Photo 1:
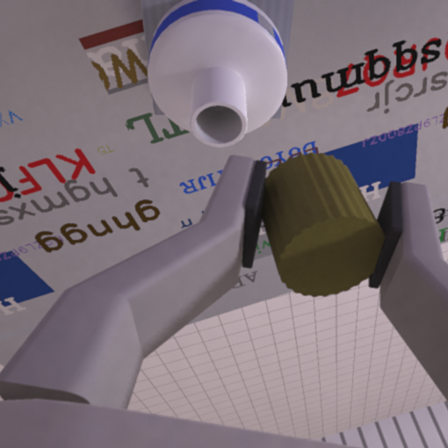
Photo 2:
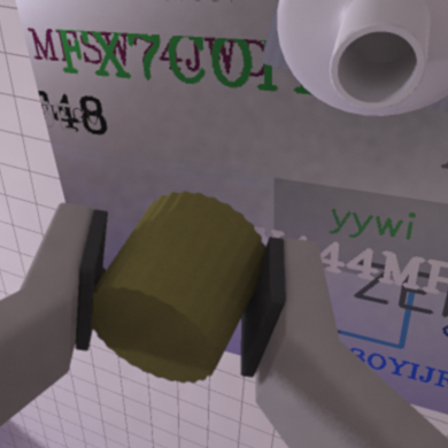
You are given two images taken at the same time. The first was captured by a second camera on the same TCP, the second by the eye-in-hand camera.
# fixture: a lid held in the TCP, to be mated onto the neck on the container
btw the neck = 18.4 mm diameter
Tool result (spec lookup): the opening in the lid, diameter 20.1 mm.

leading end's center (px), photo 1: (305, 194)
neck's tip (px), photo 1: (218, 125)
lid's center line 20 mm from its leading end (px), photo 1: (329, 251)
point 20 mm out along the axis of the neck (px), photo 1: (219, 167)
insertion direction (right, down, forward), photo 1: [-0.08, -0.76, 0.64]
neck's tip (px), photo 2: (376, 68)
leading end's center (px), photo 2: (204, 243)
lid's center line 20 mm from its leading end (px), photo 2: (155, 325)
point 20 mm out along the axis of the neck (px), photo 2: (366, 120)
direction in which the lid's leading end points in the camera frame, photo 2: [0.46, -0.73, 0.50]
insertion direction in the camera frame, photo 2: [0.33, -0.70, 0.63]
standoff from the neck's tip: 47.0 mm
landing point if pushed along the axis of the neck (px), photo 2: (257, 109)
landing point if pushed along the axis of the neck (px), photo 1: (288, 84)

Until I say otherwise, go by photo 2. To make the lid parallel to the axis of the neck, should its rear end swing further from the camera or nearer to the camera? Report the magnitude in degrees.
nearer, 7.1°

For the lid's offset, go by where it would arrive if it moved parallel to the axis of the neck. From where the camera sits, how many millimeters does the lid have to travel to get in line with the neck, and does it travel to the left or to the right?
21.3 mm, to the right

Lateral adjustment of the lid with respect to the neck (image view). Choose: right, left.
Right

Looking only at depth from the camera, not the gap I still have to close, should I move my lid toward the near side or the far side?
Toward the near side.

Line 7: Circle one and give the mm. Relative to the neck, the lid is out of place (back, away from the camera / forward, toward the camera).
Back, away from the camera, 15.1 mm

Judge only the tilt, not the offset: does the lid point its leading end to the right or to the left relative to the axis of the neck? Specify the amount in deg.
right, 7.6°

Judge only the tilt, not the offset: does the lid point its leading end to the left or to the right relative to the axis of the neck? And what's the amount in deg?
right, 7.6°
